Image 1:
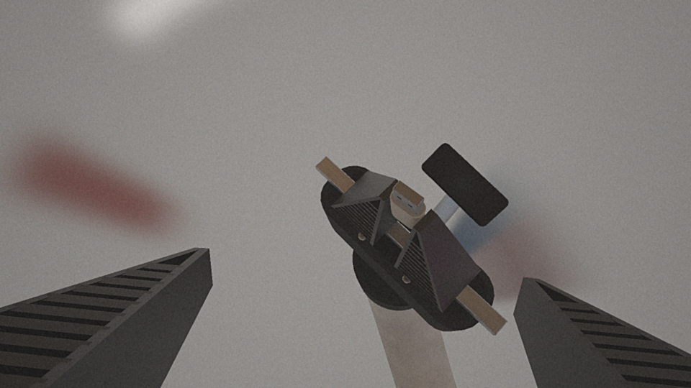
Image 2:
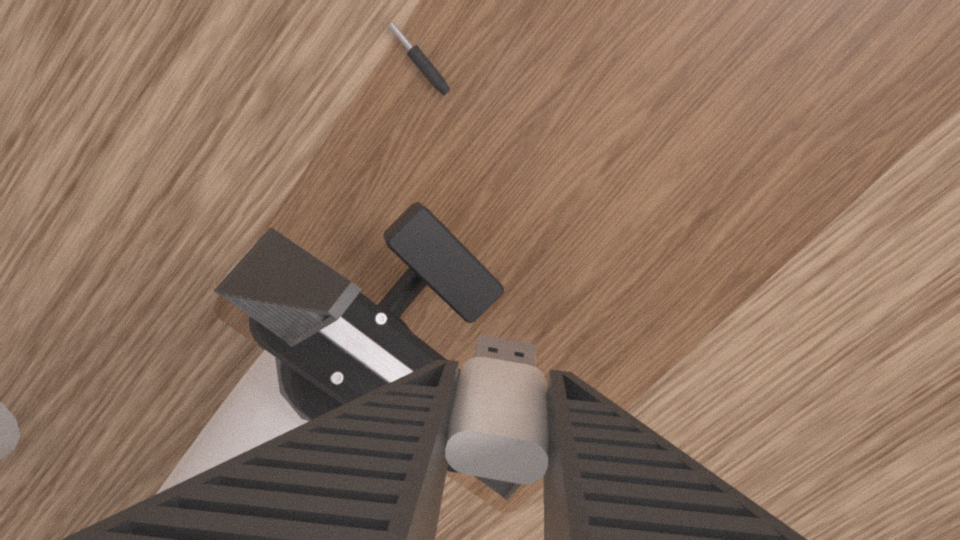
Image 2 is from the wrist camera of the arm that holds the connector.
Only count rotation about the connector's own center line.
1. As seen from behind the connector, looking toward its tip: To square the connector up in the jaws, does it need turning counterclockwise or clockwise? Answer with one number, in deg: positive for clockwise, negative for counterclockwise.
-5
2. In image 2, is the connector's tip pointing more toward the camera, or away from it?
Away
